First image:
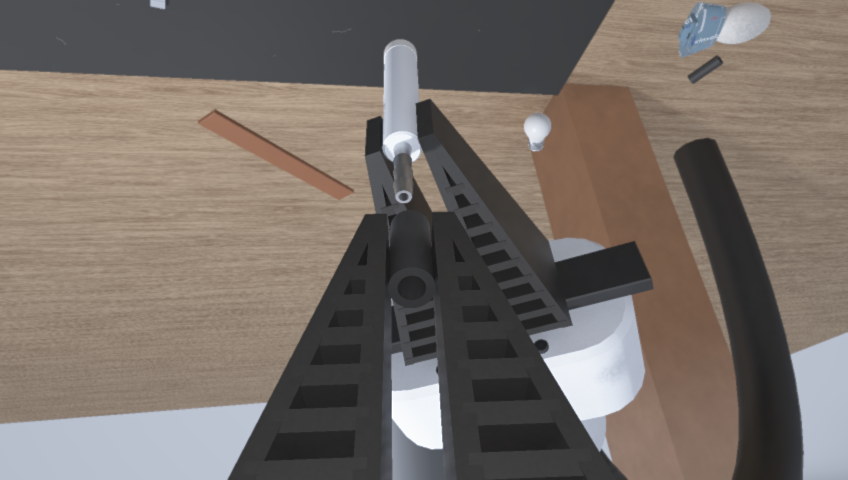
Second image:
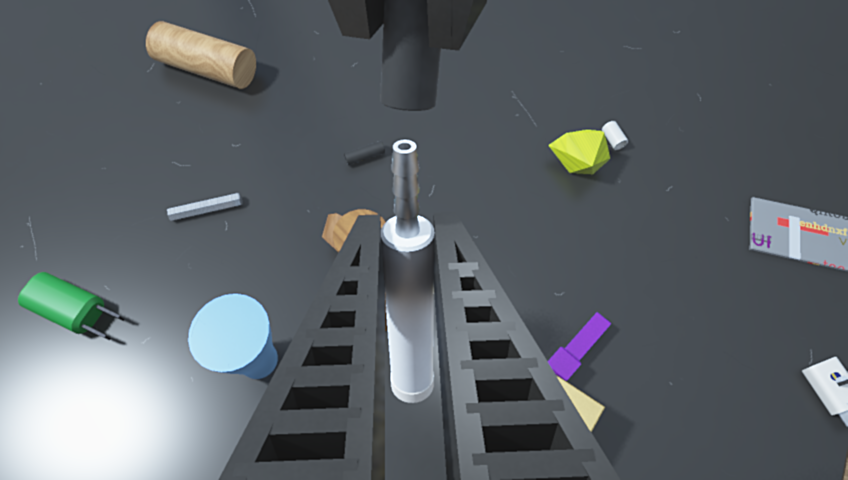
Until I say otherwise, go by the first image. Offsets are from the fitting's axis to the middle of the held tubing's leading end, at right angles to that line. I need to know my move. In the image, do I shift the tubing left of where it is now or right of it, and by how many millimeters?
Left of it, 1.3 mm
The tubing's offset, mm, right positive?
1.3 mm
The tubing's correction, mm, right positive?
-1.3 mm
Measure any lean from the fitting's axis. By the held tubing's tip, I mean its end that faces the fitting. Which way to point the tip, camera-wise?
Toward the camera.
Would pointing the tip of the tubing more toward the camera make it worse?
No
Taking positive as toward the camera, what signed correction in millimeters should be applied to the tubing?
+1.3 mm
